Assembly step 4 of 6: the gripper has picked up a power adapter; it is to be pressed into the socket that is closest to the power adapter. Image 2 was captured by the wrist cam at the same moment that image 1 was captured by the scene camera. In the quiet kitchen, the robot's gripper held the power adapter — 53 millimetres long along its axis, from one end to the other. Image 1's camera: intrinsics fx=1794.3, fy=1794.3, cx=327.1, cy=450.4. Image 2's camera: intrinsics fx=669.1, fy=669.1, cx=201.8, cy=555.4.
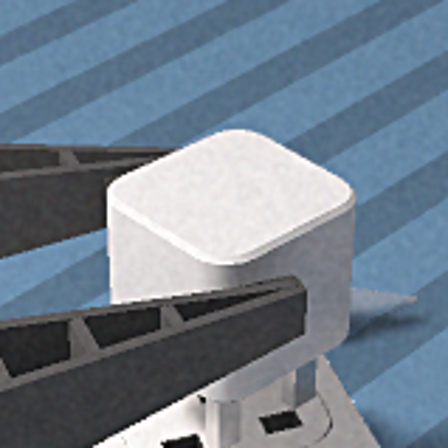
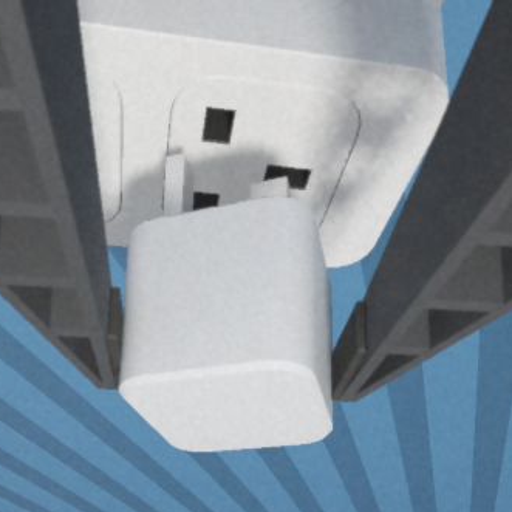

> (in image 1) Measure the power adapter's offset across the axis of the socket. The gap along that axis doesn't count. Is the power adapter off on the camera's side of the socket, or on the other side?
the camera's side
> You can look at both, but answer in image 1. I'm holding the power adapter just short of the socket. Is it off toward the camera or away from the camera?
It's off toward the camera.
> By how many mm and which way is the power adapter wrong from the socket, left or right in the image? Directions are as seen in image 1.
3 mm right
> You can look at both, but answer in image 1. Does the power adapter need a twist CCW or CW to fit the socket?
It needs a 25.0° twist CW.
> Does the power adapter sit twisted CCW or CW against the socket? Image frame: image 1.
It sits twisted 25.0° CCW.
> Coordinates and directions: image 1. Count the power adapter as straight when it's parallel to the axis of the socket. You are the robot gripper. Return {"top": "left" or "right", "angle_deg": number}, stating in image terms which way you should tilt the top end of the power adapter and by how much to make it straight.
{"top": "left", "angle_deg": 3.2}
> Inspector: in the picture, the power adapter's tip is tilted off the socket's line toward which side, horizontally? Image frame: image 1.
Left
